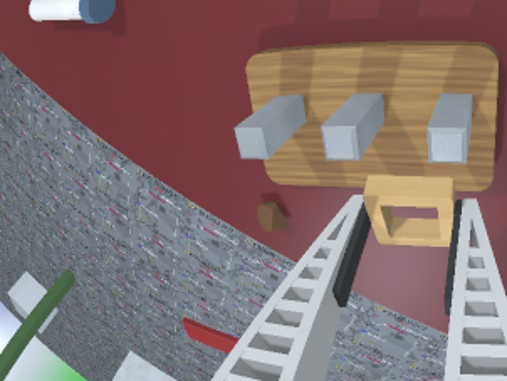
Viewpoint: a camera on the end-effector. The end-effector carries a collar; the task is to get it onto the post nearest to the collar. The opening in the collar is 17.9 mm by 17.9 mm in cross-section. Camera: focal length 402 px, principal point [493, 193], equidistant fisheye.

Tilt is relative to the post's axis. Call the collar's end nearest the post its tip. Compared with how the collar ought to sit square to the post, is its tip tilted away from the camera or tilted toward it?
Toward it

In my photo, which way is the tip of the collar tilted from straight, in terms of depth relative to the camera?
Toward the camera

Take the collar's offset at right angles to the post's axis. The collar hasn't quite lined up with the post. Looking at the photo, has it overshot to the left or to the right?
It has overshot to the left.

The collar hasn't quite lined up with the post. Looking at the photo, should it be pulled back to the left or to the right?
It should be pulled back to the right.

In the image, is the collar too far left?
Yes

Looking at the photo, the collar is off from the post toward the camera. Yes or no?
No

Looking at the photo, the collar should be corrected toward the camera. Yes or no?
Yes

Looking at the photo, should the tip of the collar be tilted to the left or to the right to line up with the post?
To the right.

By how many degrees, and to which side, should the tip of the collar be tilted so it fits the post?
6° to the right

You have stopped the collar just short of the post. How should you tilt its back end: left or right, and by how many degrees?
Left, 6°
